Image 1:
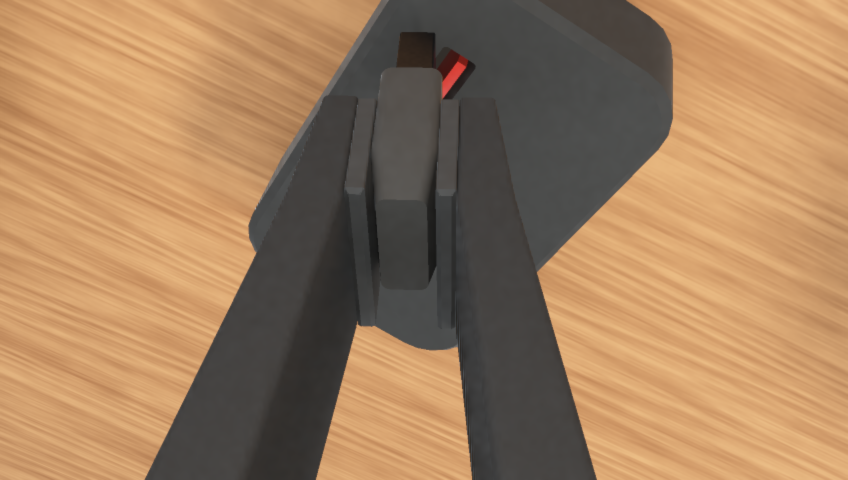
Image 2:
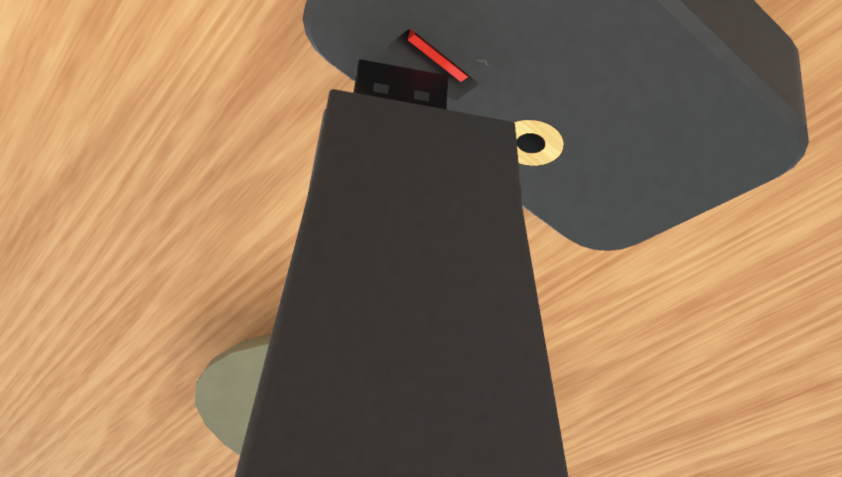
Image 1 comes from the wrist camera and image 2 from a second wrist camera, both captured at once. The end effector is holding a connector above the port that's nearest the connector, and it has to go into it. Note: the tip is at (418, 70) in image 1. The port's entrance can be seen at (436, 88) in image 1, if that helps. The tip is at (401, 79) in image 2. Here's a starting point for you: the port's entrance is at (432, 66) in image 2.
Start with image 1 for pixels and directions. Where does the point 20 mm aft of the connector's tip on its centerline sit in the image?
(409, 170)
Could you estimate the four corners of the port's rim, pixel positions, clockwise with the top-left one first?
(444, 45), (477, 65), (429, 130), (397, 110)
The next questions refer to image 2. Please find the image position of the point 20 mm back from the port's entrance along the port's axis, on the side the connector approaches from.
(407, 177)
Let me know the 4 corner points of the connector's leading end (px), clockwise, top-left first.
(359, 57), (448, 74), (441, 101), (354, 85)
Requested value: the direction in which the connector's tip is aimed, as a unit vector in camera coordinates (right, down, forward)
[0.05, -0.71, 0.71]
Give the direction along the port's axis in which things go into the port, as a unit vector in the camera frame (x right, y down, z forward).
[0.16, -0.78, 0.61]
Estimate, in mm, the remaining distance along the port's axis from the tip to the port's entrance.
2 mm
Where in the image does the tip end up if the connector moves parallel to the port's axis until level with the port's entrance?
(403, 70)
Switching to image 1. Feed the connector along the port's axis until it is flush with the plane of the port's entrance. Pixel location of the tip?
(421, 63)
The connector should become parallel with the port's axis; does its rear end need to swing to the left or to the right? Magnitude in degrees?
left, 9.2°
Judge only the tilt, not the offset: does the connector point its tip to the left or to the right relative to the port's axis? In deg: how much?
left, 9.2°
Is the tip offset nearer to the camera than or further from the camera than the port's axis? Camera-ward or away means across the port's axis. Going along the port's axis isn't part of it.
nearer
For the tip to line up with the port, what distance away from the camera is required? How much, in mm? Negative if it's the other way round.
3
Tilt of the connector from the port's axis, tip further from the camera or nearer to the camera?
nearer
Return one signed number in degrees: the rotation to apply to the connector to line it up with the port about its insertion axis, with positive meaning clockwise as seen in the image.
31.2
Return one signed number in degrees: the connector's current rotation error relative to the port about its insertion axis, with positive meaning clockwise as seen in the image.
-31.2
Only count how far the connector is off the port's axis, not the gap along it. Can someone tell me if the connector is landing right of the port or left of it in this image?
It's landing left of it.
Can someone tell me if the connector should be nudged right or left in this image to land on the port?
It should be nudged right.
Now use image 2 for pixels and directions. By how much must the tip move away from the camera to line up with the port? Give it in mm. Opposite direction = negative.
-2
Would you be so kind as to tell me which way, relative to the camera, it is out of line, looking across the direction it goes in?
Away from the camera
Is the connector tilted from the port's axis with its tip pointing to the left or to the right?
left
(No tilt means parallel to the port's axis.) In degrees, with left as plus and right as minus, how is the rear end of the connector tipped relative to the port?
-4.9°
